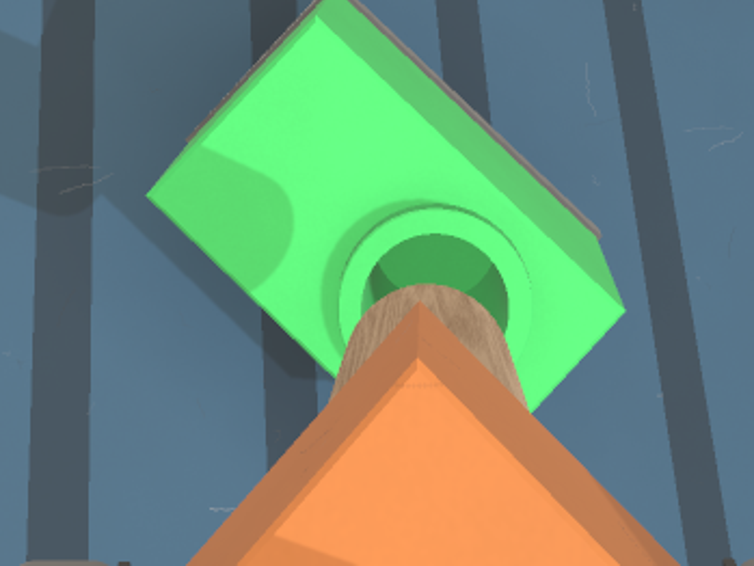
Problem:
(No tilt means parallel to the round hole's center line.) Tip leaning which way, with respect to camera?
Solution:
Away from the camera.
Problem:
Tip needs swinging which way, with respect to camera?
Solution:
Toward the camera.
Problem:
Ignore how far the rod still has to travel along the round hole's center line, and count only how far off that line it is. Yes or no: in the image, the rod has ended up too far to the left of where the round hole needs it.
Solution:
Yes
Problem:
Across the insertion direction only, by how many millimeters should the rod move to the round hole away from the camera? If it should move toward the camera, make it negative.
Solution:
+2.2 mm
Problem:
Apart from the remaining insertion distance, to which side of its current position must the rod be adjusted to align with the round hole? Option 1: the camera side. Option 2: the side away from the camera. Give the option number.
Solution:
2
